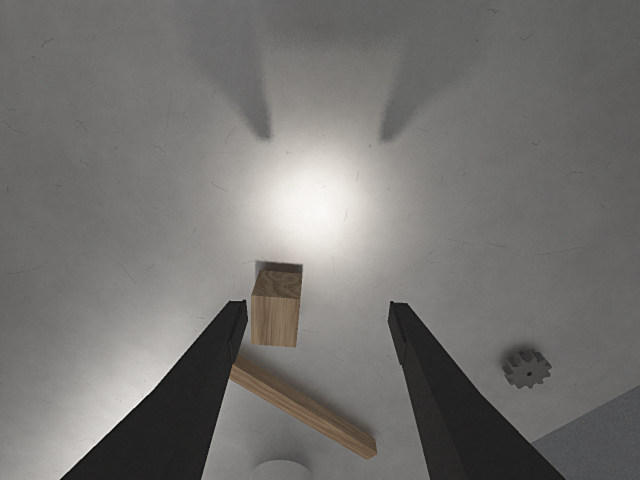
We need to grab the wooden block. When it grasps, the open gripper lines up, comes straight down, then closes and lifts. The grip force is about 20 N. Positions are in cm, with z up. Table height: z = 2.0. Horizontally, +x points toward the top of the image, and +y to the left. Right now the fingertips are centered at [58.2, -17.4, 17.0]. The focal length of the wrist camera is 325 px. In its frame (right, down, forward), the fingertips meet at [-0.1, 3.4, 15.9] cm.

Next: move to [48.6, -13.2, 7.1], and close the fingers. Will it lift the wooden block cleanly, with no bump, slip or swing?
No.

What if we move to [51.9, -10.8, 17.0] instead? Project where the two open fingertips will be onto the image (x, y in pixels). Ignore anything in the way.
[142, 399] and [263, 400]

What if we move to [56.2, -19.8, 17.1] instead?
[297, 342] and [433, 344]
